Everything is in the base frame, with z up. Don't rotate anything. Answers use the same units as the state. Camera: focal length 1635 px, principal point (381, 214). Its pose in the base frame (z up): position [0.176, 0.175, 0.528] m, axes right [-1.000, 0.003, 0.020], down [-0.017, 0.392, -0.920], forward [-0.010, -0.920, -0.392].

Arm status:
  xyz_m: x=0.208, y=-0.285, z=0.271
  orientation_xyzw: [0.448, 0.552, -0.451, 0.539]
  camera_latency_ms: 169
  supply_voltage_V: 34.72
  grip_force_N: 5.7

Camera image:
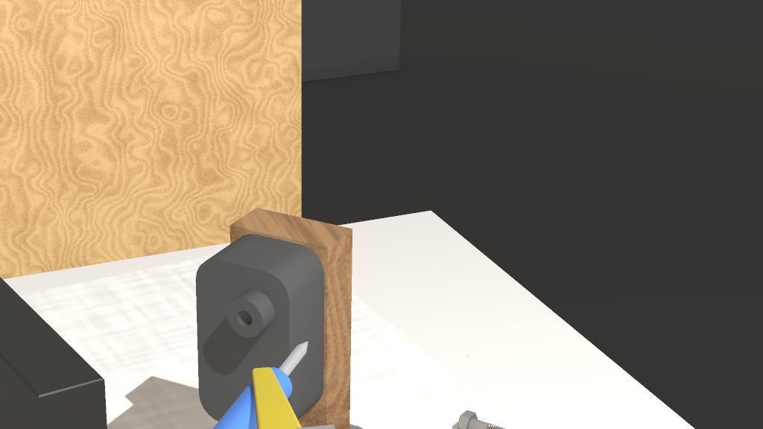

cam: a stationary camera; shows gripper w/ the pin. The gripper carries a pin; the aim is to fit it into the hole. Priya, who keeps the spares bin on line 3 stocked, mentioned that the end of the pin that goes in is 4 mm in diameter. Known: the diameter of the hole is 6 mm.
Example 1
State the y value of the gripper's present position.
-0.285 m
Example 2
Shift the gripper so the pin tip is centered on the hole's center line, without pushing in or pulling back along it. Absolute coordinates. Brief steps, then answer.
Now at x=0.208, y=-0.285, z=0.271
Move by x=0.026, y=-0.013, z=-0.002
x: 0.208 + 0.026 = 0.234
y: -0.285 - 0.013 = -0.298
z: 0.271 - 0.002 = 0.269
So: x=0.234, y=-0.298, z=0.269
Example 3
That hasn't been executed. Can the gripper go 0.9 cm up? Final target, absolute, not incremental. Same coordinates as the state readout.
x=0.208, y=-0.285, z=0.280
